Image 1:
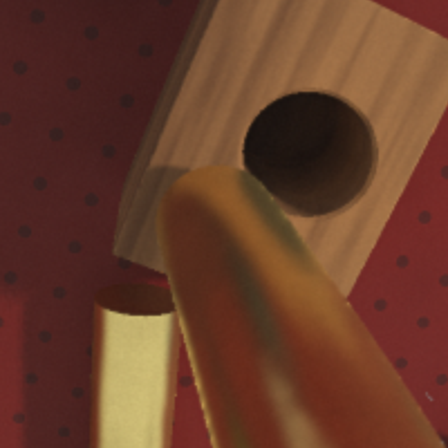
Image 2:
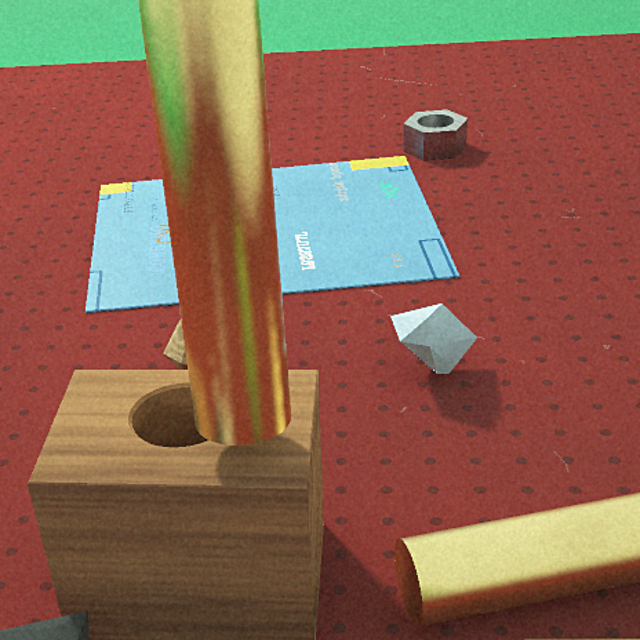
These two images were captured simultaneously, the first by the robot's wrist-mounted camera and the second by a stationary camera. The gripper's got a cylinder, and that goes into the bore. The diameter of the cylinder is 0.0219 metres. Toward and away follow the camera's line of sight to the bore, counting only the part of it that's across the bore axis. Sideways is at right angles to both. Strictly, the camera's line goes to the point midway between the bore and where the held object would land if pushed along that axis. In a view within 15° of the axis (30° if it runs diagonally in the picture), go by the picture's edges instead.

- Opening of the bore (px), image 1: (309, 156)
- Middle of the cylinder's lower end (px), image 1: (216, 223)
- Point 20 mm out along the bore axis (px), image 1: (327, 182)
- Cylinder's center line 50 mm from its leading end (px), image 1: (271, 338)
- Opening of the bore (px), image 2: (181, 413)
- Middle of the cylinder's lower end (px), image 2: (243, 418)
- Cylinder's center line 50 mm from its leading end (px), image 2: (220, 209)
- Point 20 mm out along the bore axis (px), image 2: (172, 344)
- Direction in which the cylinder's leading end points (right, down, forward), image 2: [0.10, 0.85, 0.52]
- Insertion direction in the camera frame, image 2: [0.08, 0.80, 0.59]
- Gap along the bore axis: 8 mm
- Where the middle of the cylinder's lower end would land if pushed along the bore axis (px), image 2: (245, 444)
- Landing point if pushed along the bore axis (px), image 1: (214, 211)

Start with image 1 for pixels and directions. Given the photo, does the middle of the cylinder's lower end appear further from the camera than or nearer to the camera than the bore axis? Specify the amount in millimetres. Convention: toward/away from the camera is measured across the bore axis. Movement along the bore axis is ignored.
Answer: Further, 4 mm

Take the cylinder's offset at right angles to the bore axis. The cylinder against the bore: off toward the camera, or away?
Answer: away

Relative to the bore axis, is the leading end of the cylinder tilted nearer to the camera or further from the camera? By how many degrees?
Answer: Nearer, 2.4°
